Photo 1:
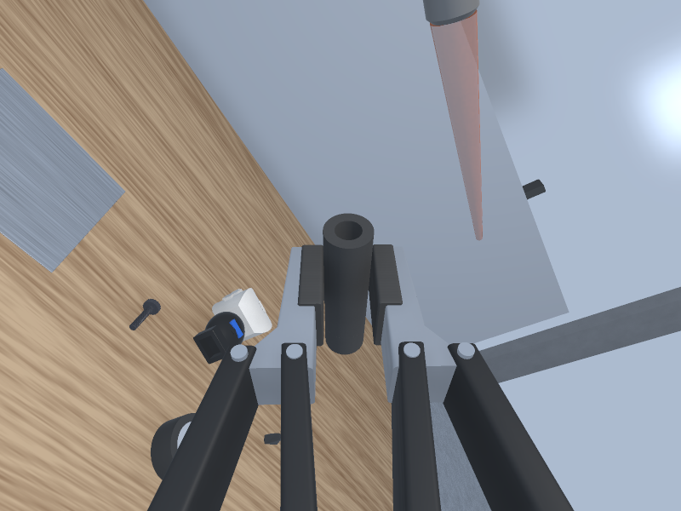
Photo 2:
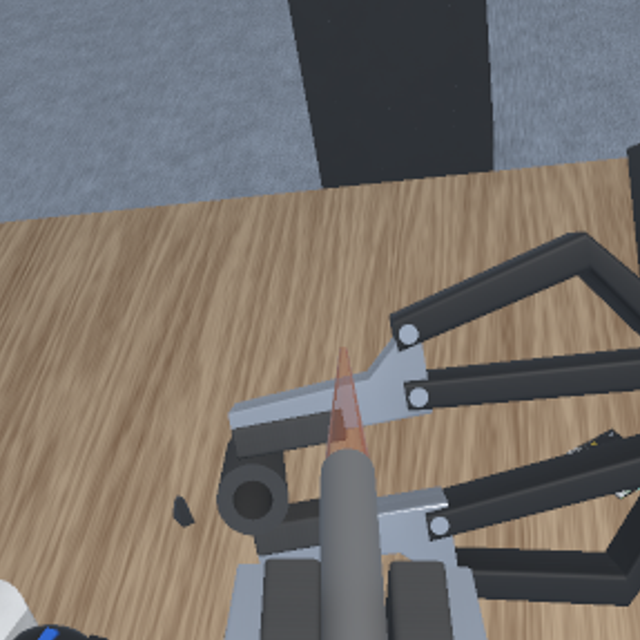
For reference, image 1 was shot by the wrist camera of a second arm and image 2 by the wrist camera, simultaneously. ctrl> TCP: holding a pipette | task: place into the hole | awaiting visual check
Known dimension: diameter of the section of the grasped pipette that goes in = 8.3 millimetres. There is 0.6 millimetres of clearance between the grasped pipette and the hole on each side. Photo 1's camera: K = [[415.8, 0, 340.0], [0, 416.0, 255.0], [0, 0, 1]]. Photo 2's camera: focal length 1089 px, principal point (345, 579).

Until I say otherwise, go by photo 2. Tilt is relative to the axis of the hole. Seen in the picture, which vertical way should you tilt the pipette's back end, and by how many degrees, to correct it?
Up, 19°
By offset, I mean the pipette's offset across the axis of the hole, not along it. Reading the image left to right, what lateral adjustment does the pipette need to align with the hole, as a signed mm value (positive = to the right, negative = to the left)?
-20.2 mm
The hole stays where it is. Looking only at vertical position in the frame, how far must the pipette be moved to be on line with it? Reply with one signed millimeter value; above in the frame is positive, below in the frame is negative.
-36.6 mm
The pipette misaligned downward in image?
No
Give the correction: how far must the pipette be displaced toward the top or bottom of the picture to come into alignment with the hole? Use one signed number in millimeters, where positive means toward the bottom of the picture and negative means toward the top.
+36.6 mm
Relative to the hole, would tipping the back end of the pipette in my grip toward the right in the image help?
Yes
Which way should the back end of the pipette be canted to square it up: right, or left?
It should be canted right.
